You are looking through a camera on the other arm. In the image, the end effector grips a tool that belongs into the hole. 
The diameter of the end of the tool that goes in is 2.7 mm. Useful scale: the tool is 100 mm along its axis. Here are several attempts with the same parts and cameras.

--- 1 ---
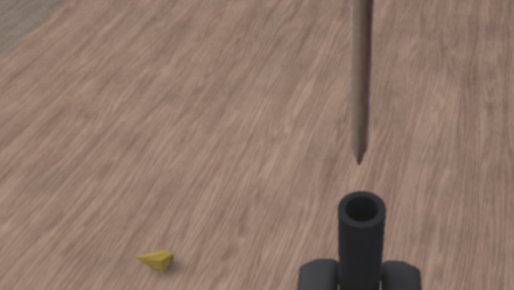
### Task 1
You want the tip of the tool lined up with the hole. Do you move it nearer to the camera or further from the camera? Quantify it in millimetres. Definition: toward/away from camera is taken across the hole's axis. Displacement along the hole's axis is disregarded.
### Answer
2 mm nearer
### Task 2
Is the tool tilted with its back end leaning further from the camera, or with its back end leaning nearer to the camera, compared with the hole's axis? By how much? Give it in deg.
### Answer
0°
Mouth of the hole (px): [361, 208]

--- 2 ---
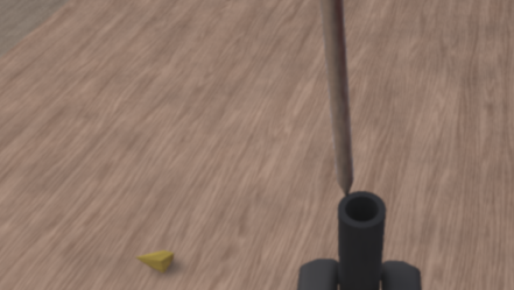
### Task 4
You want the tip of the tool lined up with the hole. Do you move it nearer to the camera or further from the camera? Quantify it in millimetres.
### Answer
1 mm further
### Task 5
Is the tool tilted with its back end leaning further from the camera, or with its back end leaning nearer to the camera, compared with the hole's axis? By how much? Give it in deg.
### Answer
3° nearer
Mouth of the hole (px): [361, 208]

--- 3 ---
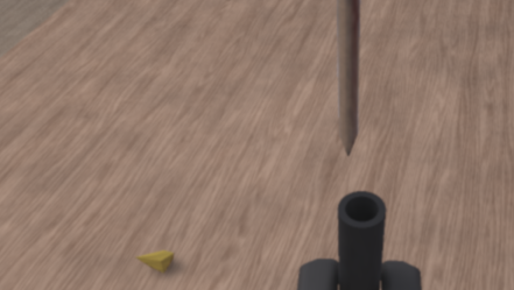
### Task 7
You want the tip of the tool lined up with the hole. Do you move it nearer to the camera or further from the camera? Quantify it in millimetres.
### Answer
3 mm further
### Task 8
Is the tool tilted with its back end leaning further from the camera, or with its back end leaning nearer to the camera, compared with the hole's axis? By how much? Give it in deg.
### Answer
0°
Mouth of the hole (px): [361, 208]

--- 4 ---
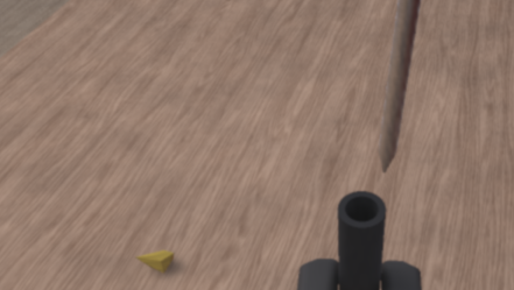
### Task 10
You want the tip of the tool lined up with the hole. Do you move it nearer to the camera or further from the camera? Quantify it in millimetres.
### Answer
2 mm further
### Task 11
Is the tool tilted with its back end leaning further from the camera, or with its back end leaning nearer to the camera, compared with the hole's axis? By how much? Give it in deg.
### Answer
4° further
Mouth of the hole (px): [361, 208]

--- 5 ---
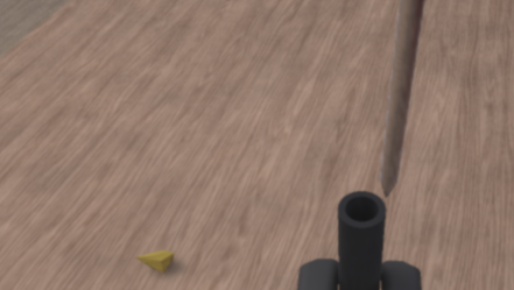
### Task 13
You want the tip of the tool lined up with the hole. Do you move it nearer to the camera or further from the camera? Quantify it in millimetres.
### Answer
5 mm further
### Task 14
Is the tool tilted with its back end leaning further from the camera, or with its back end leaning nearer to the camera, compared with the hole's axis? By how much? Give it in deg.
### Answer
2° nearer
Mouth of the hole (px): [361, 208]

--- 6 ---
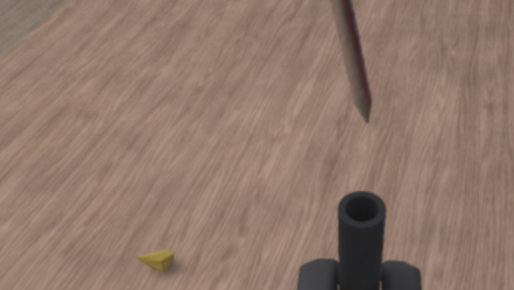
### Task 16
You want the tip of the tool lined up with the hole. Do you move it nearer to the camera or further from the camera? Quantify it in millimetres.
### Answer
0 mm
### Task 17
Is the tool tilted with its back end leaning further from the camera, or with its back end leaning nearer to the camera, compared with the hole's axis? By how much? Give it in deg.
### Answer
0°
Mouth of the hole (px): [361, 208]

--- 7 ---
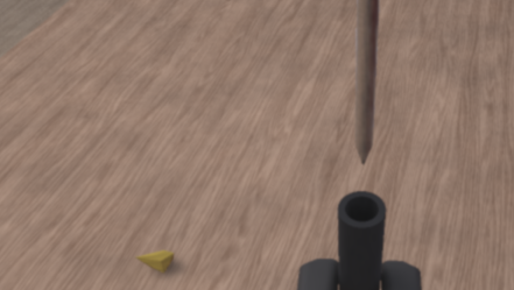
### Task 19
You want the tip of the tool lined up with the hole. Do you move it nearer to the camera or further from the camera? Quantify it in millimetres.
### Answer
0 mm
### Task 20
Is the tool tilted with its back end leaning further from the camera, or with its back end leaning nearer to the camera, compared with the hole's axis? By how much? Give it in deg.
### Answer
0°
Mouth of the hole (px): [361, 208]

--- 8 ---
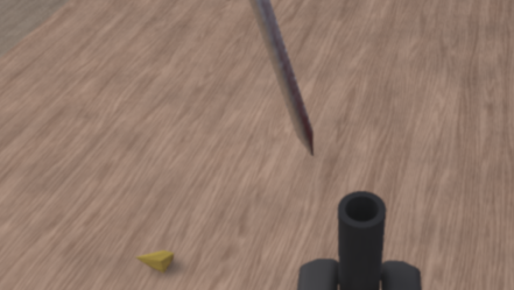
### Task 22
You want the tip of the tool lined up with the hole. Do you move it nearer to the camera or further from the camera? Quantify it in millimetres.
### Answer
4 mm nearer
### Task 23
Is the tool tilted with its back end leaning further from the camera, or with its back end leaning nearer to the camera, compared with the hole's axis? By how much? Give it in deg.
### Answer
14° further
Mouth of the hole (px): [361, 208]
